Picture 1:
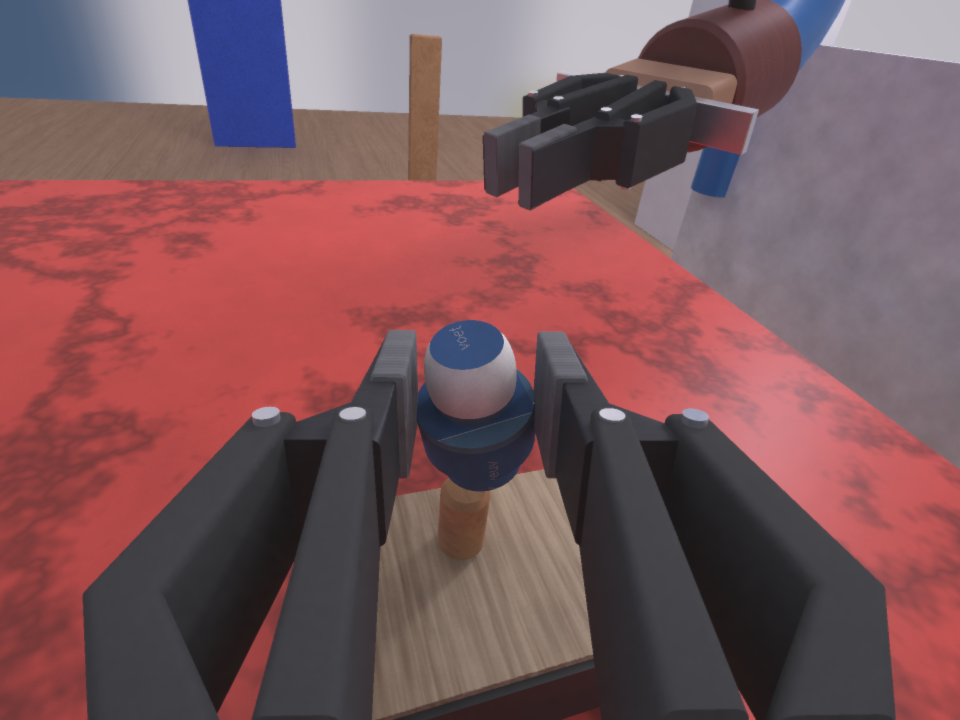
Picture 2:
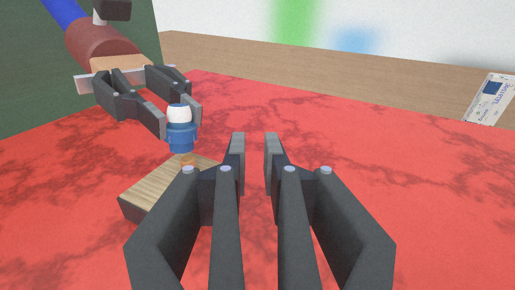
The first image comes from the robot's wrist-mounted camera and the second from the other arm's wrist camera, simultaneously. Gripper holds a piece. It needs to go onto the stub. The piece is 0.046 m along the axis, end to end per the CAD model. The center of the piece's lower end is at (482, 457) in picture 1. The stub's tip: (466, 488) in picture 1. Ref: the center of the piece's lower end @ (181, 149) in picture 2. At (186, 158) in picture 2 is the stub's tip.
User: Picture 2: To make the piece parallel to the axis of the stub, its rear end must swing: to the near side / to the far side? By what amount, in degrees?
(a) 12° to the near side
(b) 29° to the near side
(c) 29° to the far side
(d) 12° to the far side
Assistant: a
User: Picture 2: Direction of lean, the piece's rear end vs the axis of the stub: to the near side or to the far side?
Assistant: far side
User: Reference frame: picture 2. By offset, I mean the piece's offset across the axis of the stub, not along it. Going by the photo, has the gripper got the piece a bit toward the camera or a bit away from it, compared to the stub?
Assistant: A bit toward the camera, 1.9 mm.
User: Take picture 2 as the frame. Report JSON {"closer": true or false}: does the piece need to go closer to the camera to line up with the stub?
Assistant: {"closer": false}
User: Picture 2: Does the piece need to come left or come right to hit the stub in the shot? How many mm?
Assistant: Right, 3.4 mm
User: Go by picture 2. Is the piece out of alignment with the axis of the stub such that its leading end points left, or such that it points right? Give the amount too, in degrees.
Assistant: left, 5°
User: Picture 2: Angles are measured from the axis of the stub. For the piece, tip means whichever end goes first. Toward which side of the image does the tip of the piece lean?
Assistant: Left
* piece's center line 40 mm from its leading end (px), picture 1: (469, 362)
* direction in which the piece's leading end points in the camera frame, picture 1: [0.09, 0.73, 0.68]
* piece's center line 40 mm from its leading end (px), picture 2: (179, 111)
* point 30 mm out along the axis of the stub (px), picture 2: (182, 134)
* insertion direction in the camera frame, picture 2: [-0.03, 0.83, 0.55]
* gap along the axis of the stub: 13.7 mm
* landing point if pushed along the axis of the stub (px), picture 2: (183, 159)
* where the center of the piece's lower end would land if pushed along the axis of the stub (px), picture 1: (478, 488)
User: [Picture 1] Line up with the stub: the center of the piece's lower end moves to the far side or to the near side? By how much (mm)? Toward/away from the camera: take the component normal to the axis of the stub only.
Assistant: near side, 0.5 mm
